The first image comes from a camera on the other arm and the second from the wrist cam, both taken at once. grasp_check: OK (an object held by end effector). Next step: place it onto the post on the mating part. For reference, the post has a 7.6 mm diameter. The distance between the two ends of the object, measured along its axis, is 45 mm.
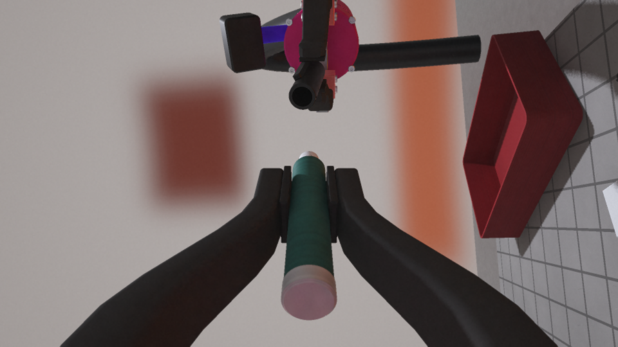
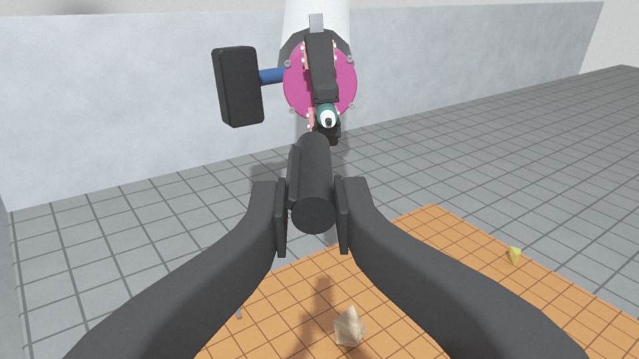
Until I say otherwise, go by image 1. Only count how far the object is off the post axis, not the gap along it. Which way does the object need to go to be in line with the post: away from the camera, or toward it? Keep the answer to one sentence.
It needs to go away from the camera.
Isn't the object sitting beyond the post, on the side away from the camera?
No
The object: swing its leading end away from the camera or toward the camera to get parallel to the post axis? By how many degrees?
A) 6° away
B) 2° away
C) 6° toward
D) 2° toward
D
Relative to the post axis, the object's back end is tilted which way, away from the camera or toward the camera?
toward
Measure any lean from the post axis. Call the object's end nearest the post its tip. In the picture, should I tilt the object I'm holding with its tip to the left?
No
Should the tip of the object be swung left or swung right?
It should be swung right.
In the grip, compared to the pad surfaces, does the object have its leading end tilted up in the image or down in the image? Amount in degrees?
down, 1°
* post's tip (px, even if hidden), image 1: (308, 154)
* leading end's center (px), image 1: (302, 96)
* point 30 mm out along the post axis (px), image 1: (308, 125)
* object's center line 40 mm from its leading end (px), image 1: (312, 74)
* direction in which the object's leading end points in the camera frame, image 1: [-0.13, 0.48, -0.87]
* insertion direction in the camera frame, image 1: [0.00, 0.45, -0.89]
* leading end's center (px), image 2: (313, 146)
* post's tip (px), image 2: (329, 123)
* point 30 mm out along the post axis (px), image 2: (333, 141)
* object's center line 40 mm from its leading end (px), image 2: (313, 206)
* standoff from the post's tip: 44.0 mm
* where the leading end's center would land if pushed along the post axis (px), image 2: (310, 118)
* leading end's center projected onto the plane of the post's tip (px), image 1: (300, 132)
